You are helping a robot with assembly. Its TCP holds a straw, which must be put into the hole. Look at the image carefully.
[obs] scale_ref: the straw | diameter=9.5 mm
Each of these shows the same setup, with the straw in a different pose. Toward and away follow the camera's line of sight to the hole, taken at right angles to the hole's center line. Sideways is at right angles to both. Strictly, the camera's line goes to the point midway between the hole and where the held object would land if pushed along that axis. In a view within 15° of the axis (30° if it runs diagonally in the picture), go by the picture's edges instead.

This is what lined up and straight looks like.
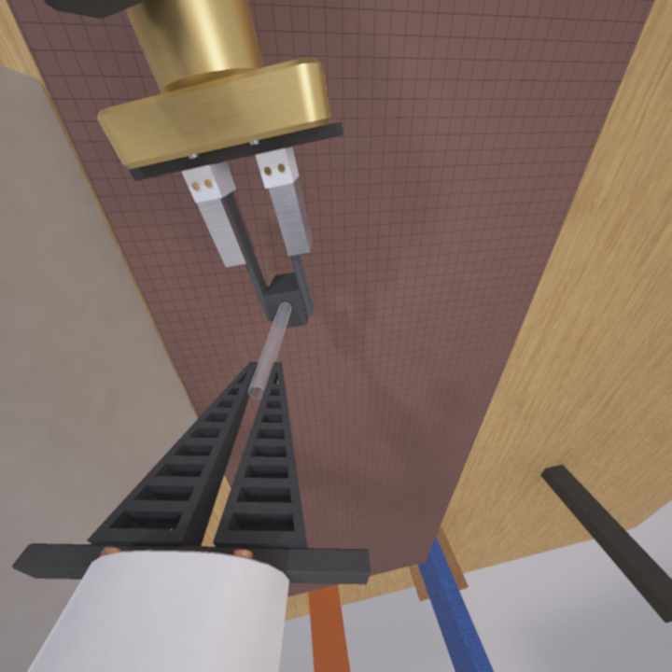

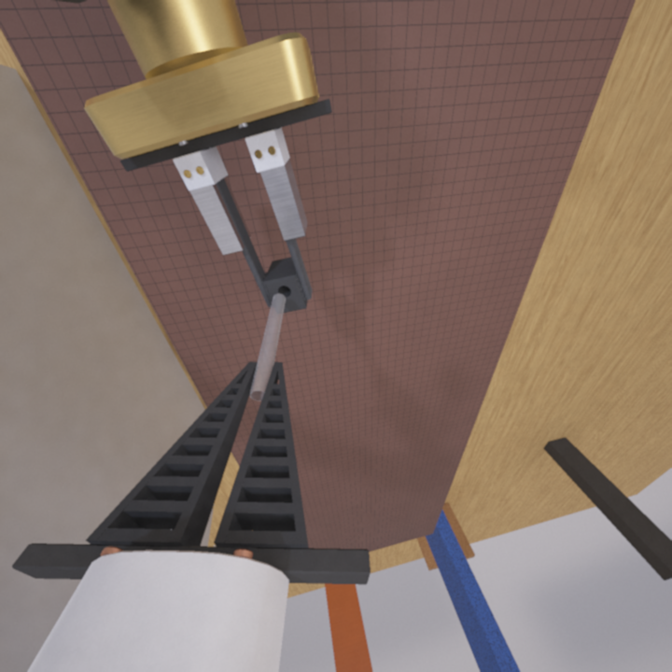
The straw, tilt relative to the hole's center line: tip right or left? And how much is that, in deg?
3 deg left
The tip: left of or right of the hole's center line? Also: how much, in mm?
2.3 mm left
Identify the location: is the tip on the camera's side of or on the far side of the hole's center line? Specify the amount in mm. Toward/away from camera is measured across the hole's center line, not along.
1.1 mm to the far side
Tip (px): (279, 298)
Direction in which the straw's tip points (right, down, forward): [-0.04, -0.67, 0.74]
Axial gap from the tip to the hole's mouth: 10.9 mm

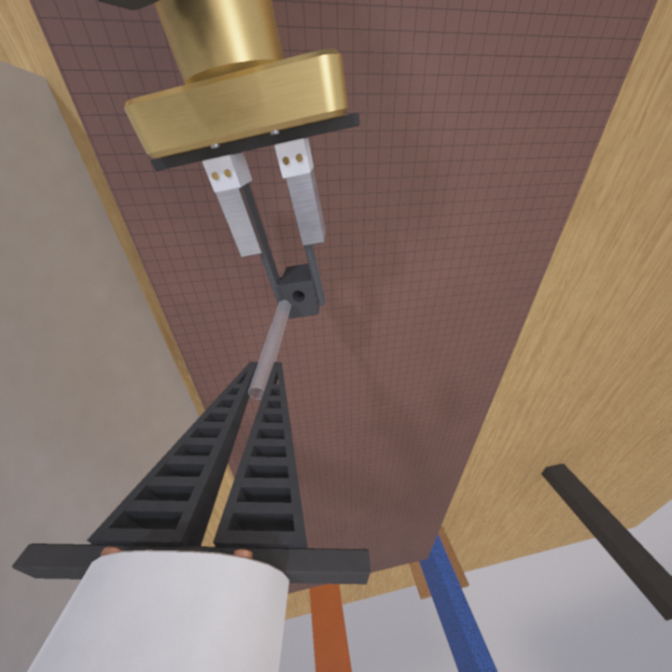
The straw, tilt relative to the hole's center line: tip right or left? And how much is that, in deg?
1 deg left
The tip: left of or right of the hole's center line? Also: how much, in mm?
8.2 mm left
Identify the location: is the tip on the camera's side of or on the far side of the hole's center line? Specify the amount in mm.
6.4 mm to the far side
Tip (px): (284, 305)
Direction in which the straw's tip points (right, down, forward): [0.00, -0.60, 0.80]
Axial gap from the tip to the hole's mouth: 9.5 mm

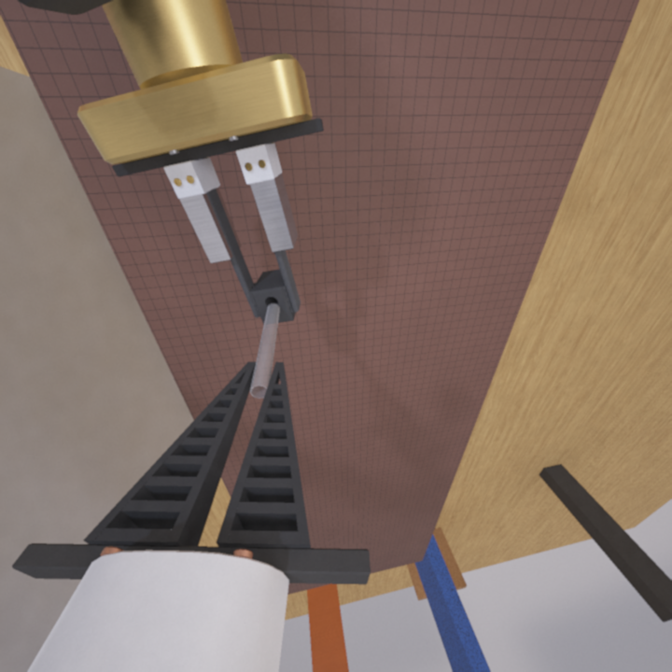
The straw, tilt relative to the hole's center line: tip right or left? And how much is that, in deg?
6 deg left
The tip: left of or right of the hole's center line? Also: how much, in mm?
3.3 mm right
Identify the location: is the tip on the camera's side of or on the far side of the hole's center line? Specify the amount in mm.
2.1 mm to the far side
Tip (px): (273, 308)
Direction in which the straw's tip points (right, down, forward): [-0.11, -0.56, 0.82]
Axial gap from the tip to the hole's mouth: 4.4 mm

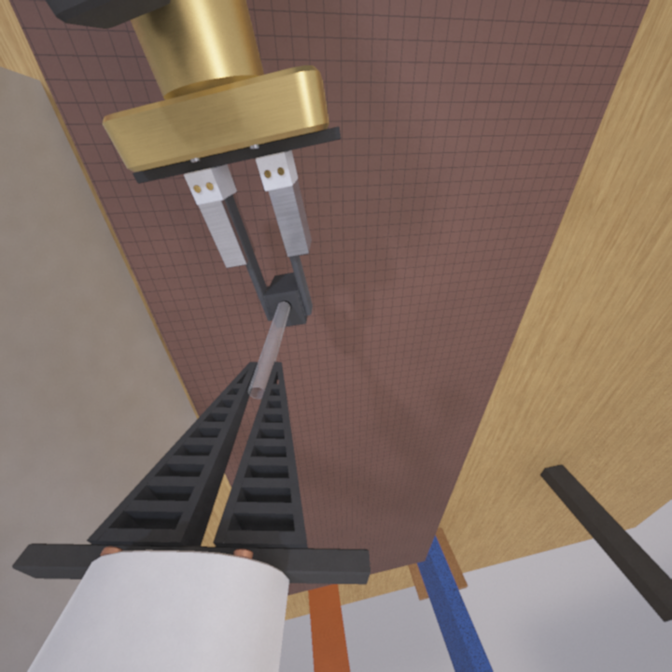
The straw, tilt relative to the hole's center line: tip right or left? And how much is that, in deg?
1 deg left
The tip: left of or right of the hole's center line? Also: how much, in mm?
0.7 mm left
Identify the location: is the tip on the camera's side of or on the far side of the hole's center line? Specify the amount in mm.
1.8 mm to the camera's side
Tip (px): (284, 306)
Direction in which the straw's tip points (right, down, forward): [0.00, -0.58, 0.81]
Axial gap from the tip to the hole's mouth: 4.4 mm

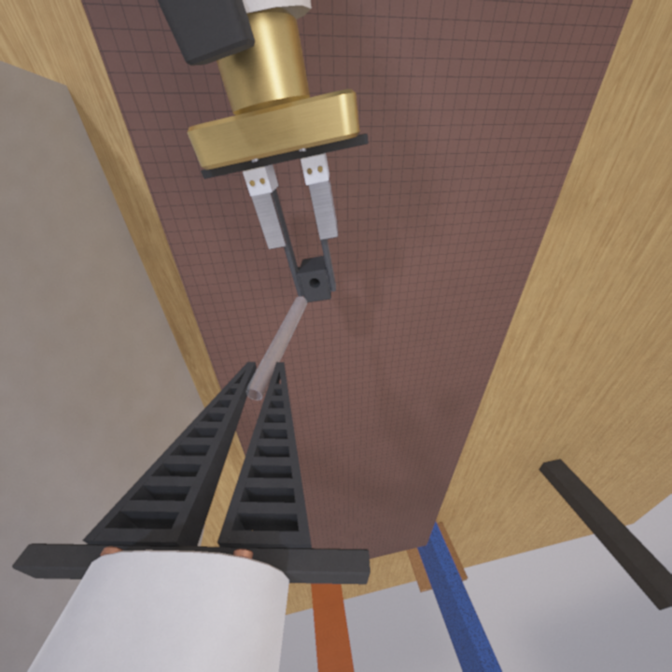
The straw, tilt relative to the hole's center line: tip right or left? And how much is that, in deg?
8 deg right
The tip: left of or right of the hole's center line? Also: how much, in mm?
7.8 mm left
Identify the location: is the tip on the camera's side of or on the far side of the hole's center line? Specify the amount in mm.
7.3 mm to the camera's side
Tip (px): (301, 301)
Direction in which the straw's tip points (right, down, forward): [0.18, -0.63, 0.75]
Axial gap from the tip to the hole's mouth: 54.5 mm

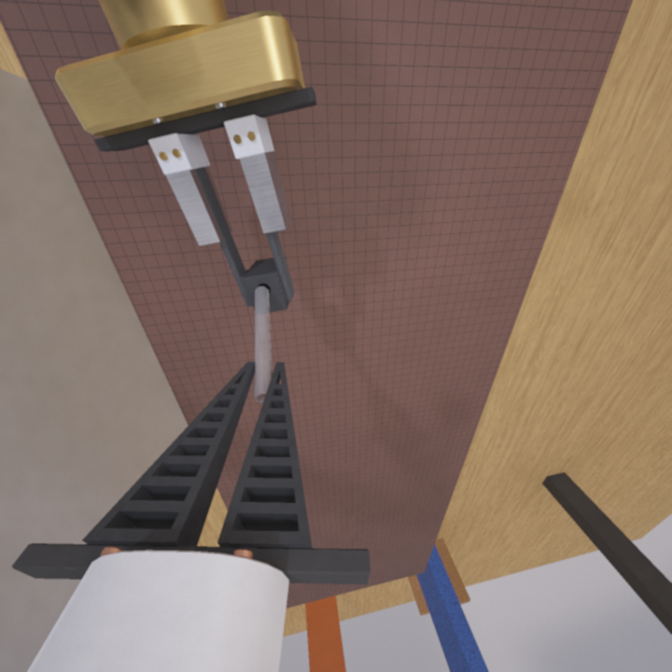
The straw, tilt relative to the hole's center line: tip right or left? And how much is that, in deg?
18 deg left
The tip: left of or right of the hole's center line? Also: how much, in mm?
0.5 mm left
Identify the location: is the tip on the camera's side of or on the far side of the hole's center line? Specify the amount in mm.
0.0 mm
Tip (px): (261, 291)
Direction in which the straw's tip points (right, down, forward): [-0.19, -0.73, 0.65]
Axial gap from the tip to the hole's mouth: 4.4 mm
